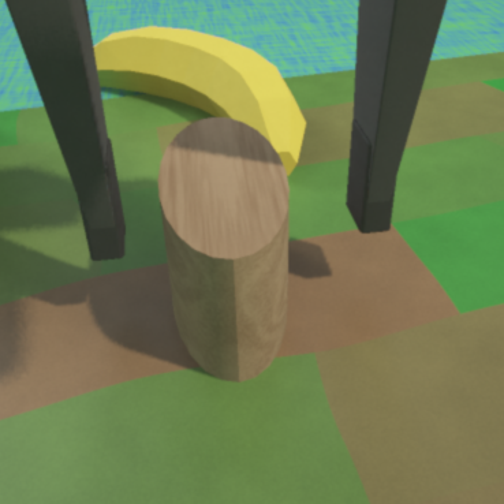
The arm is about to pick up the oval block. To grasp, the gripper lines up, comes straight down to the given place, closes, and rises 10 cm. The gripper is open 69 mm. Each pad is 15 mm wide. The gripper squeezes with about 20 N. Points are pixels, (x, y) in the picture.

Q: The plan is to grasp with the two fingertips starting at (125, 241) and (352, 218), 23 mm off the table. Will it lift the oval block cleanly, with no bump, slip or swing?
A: Yes
